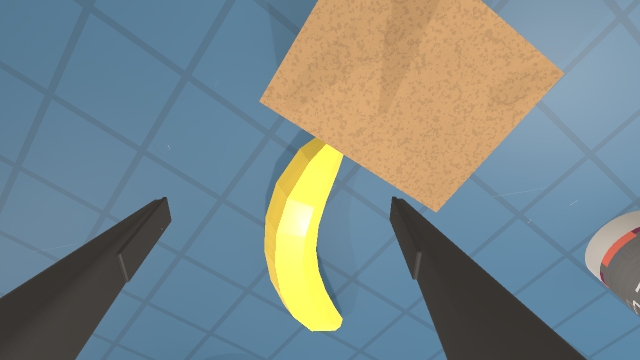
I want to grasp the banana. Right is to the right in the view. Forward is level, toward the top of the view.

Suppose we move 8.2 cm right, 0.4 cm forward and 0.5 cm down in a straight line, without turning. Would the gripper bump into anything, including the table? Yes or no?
No
